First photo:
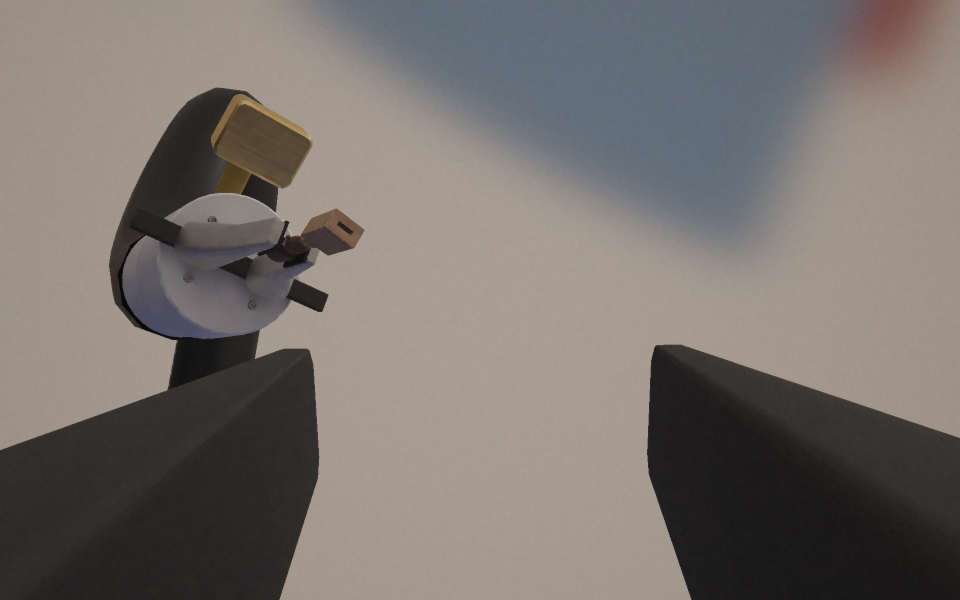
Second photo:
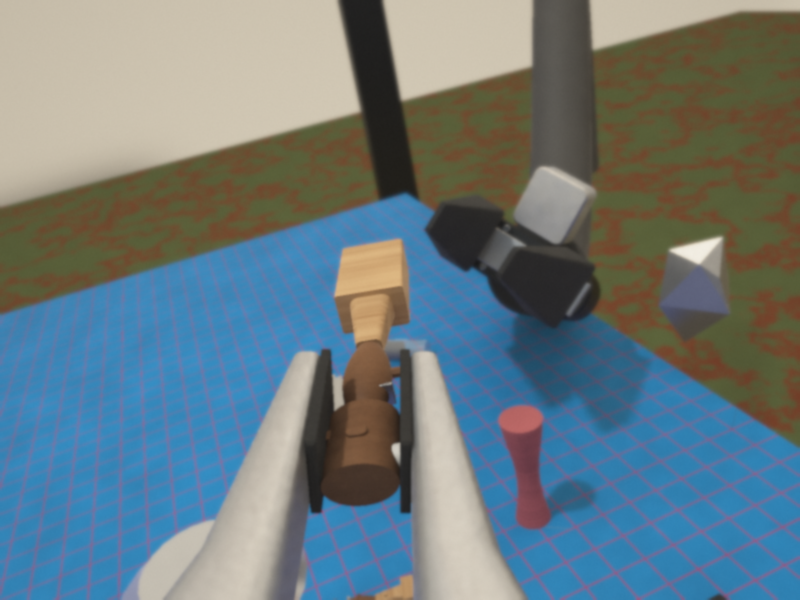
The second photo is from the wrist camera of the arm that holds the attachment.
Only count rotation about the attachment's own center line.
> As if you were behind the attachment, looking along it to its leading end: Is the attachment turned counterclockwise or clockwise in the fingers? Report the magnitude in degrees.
counterclockwise, 11°
